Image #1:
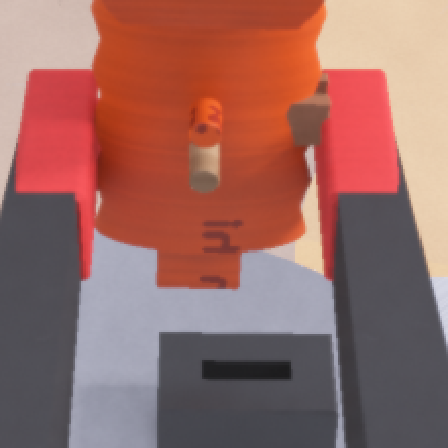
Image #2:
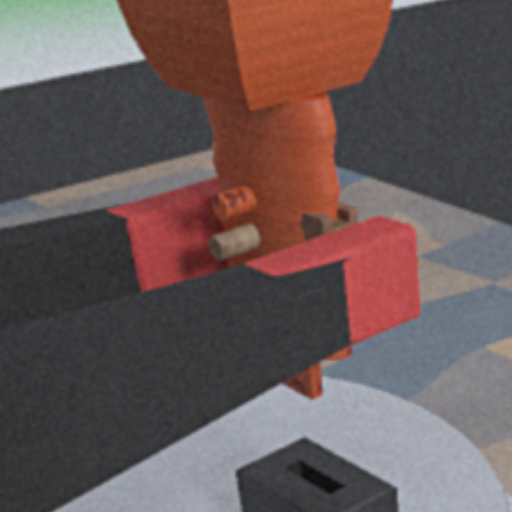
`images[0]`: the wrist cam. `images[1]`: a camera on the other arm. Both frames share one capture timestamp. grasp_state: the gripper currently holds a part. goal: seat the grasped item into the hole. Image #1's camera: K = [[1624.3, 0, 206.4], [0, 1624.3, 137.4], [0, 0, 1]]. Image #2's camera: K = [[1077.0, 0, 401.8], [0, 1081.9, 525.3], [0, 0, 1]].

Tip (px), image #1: (197, 283)
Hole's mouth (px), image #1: (246, 370)
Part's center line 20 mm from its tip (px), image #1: (203, 142)
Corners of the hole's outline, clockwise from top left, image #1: (201, 360), (291, 361), (292, 380), (201, 379)
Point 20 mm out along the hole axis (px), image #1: (252, 239)
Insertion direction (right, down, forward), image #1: [-0.02, 0.79, 0.62]
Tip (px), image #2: (297, 387)
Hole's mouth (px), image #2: (314, 476)
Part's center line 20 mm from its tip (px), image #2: (282, 248)
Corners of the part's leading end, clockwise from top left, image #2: (272, 379), (282, 374), (322, 395), (312, 400)
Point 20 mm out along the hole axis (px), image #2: (299, 345)
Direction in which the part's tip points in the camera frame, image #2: [0.04, 0.81, 0.58]
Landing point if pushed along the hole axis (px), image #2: (305, 454)
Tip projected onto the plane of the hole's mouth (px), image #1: (196, 351)
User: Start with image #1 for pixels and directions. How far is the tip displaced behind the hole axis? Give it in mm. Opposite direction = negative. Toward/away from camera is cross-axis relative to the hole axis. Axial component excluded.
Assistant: +3
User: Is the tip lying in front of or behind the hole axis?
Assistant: Behind
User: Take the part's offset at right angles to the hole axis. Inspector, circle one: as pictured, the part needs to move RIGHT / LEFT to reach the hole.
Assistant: Right
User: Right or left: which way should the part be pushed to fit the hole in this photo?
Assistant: It should be pushed to the right.
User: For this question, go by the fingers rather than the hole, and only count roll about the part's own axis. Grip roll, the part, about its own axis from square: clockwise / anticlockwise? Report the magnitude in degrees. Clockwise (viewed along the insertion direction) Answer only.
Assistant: 0°
